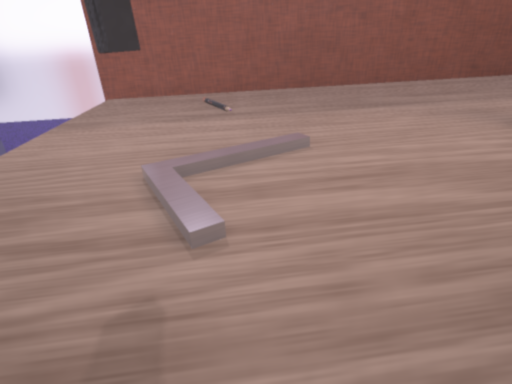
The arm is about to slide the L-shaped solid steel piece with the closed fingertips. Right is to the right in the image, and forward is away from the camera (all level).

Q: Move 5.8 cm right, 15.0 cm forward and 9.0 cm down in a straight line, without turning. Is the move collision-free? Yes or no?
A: Yes
